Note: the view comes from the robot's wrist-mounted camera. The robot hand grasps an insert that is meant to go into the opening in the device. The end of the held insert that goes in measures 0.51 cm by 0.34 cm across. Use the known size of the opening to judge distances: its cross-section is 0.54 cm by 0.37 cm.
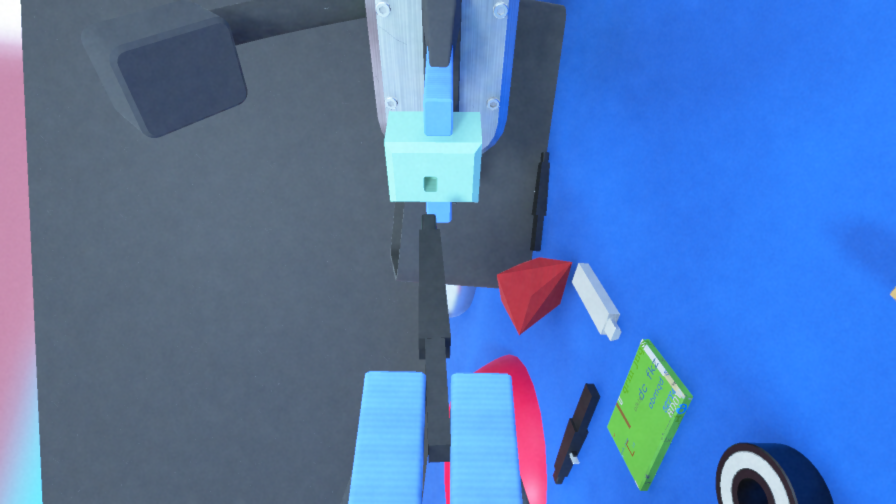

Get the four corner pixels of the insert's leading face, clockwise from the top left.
[421, 213], [436, 213], [435, 228], [421, 229]
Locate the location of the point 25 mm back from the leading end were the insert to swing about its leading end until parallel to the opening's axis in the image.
[424, 306]
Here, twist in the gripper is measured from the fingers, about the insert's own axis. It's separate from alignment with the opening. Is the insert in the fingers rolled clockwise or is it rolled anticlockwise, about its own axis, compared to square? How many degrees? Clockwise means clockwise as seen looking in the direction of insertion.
0°
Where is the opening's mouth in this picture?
[430, 184]
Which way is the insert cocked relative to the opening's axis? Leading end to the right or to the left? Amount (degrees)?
4° left
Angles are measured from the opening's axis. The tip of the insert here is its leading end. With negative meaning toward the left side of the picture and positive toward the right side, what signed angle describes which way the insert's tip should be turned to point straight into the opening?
+4°
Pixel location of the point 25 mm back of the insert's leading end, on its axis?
[432, 306]
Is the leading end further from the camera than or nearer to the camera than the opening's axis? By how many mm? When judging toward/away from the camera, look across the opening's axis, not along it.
3 mm nearer
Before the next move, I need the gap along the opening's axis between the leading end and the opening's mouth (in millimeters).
18
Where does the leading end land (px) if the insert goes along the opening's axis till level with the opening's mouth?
[430, 174]
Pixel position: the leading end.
[428, 221]
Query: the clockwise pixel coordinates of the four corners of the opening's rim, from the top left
[423, 176], [437, 176], [437, 192], [423, 192]
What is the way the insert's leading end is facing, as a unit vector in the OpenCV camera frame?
[-0.06, -0.73, 0.68]
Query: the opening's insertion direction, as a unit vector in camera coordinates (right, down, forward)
[0.01, -0.73, 0.68]
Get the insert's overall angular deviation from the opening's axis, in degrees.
4
